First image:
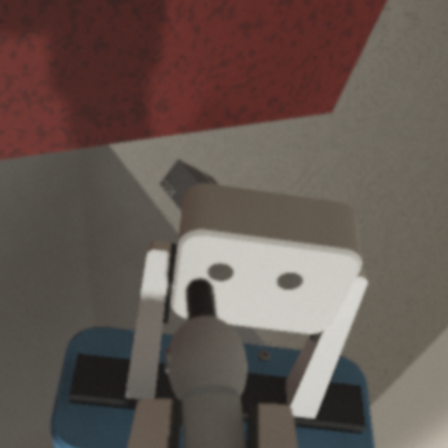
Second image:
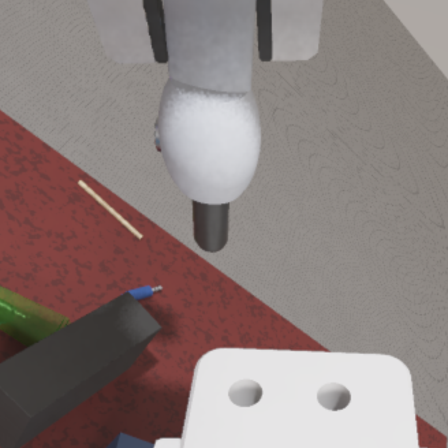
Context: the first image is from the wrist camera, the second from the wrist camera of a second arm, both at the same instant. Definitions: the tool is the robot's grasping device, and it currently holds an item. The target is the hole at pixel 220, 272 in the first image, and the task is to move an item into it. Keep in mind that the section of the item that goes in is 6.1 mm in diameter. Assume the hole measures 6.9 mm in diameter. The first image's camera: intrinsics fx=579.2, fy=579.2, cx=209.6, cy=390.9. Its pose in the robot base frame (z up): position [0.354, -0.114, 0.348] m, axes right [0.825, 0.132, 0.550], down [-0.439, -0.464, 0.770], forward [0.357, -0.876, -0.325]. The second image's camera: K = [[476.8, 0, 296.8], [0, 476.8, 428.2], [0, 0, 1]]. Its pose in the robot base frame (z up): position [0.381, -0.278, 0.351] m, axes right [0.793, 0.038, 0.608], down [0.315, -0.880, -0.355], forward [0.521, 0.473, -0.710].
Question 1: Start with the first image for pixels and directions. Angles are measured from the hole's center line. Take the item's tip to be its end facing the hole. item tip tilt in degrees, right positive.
-8
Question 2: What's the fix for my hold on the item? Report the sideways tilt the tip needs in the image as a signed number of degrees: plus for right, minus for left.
8°
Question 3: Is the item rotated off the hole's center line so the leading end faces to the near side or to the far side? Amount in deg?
2 degrees to the near side
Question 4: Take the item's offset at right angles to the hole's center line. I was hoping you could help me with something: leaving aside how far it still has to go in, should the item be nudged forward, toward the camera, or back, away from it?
back
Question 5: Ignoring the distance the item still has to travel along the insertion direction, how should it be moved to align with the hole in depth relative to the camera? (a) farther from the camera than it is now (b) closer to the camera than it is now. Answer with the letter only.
a
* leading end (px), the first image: (199, 285)
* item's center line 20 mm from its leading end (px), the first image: (207, 369)
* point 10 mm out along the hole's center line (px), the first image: (218, 303)
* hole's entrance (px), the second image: (245, 392)
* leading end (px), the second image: (211, 243)
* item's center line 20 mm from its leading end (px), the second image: (210, 130)
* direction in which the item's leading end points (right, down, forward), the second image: [-0.15, 0.49, 0.86]
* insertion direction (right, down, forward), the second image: [-0.02, 0.52, 0.85]
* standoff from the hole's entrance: 21.1 mm
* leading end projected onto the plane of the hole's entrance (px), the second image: (224, 324)
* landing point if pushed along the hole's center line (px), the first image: (204, 213)
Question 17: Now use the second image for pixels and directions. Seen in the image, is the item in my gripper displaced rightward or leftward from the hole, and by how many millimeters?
Leftward, 2.2 mm
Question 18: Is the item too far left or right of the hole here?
left
